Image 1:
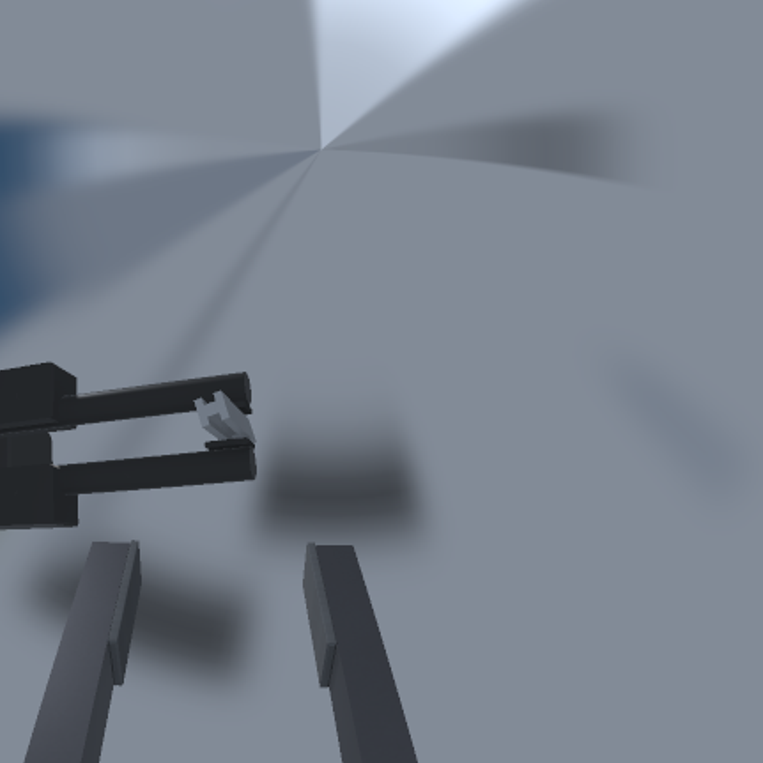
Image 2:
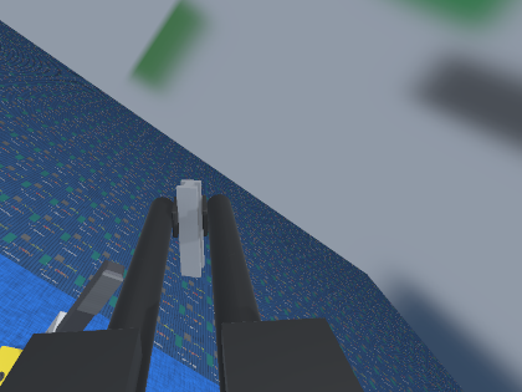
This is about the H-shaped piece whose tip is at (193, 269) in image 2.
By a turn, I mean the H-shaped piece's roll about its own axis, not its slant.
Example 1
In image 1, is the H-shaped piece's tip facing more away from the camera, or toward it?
toward

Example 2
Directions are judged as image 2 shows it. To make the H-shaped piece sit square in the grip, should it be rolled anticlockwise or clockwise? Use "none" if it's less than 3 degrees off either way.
anticlockwise

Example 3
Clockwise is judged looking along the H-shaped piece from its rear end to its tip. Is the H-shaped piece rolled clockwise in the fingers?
yes
